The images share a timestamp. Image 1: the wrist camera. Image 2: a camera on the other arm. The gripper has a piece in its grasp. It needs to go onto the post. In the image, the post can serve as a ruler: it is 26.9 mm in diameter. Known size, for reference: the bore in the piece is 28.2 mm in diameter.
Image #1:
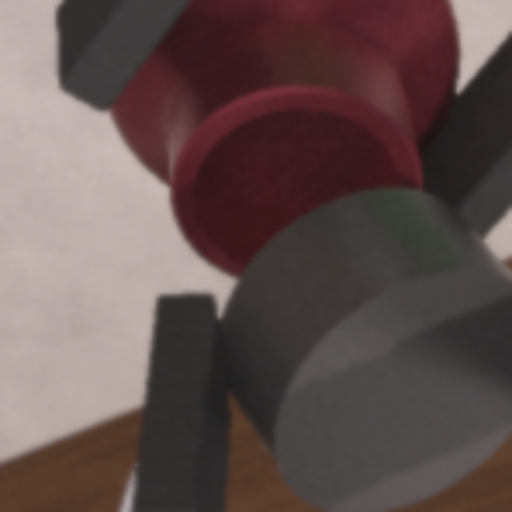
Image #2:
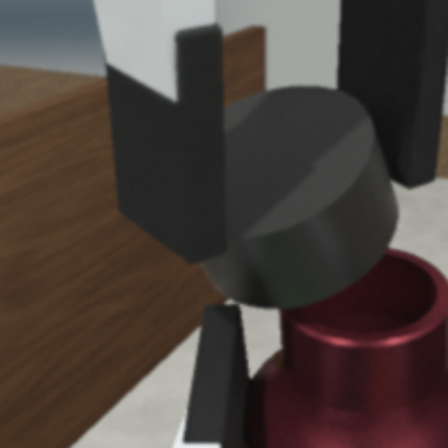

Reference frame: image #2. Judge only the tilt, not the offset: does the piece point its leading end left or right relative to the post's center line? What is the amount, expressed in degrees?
16 degrees right

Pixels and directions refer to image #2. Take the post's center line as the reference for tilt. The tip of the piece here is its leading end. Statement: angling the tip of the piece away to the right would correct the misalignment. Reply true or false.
false

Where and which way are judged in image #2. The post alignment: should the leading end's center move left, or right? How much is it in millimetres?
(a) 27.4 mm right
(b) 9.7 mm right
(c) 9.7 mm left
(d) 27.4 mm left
b

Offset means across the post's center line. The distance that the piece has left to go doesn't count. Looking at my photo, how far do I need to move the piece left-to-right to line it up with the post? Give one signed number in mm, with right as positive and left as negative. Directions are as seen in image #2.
+9.7 mm

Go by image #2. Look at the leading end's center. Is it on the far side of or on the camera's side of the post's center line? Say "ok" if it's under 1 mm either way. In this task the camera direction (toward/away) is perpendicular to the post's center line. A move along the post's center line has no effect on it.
far side

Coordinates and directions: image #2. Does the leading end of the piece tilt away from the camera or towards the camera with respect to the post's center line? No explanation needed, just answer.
away

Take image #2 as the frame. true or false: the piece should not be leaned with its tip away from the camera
true
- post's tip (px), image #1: (297, 195)
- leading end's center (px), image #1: (350, 310)
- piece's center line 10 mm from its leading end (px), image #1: (393, 367)
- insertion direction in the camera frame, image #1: [-0.12, -0.66, 0.75]
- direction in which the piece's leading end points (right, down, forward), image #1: [-0.46, -0.58, 0.67]
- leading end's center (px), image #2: (299, 231)
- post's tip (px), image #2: (365, 290)
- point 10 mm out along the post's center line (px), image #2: (365, 234)
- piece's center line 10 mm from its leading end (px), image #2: (278, 183)
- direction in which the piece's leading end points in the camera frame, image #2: [0.26, 0.60, 0.76]
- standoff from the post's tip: 7.8 mm
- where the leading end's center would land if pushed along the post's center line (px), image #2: (301, 274)
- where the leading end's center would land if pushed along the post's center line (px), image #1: (343, 263)
